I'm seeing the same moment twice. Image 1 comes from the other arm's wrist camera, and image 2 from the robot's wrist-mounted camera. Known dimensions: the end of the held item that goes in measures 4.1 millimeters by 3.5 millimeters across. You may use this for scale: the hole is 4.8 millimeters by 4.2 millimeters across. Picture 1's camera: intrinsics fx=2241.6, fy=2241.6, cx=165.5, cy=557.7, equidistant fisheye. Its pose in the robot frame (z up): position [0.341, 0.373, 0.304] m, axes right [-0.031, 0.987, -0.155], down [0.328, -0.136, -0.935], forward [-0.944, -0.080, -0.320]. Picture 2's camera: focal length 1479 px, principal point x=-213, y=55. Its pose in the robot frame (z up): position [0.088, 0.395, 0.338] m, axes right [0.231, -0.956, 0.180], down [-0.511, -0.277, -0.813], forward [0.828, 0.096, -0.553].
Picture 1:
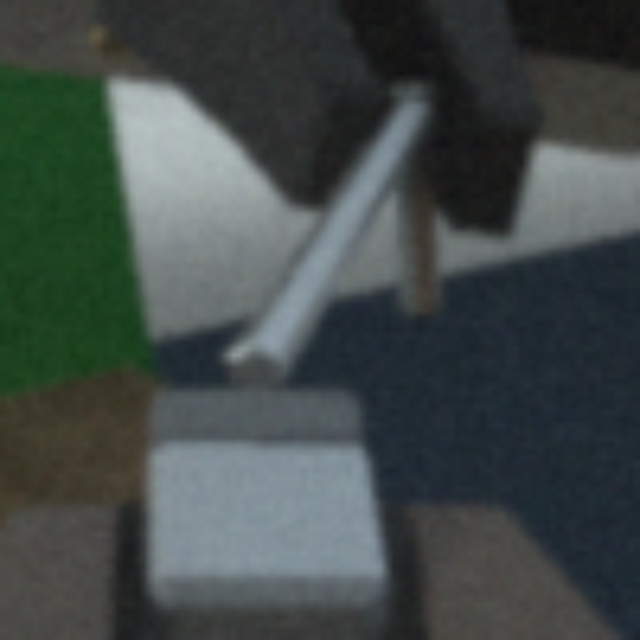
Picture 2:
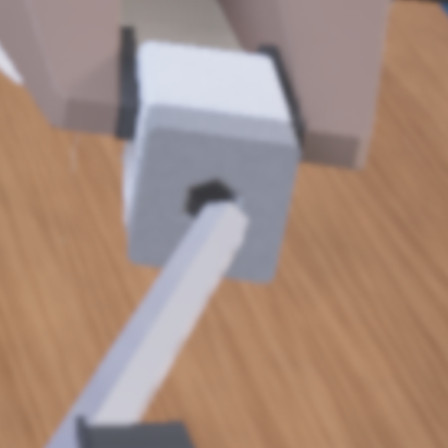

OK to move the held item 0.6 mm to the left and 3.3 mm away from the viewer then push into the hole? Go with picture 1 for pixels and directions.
Not yet. Tilt the held item's rear end 17 deg to the left, pivoting on its leading end. Twist it 5 deg anticlockwise, as seen from its rear end. Then make that move, and push it straight in.
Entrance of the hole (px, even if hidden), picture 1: x=252, y=486
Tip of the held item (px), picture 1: x=252, y=372
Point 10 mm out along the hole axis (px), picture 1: x=247, y=417
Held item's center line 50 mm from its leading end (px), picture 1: x=401, y=130
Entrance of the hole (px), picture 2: x=211, y=206
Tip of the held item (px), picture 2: x=224, y=222
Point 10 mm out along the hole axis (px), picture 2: x=220, y=257
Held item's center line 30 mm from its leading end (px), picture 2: x=122, y=387
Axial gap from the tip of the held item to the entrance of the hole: 10.3 mm
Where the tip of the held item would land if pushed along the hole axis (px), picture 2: x=215, y=171
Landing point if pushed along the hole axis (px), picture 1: x=258, y=441
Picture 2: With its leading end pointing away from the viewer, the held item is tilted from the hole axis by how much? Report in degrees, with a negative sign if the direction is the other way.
+6
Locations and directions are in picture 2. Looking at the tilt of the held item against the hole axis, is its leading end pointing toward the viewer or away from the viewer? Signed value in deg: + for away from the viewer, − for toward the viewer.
+6
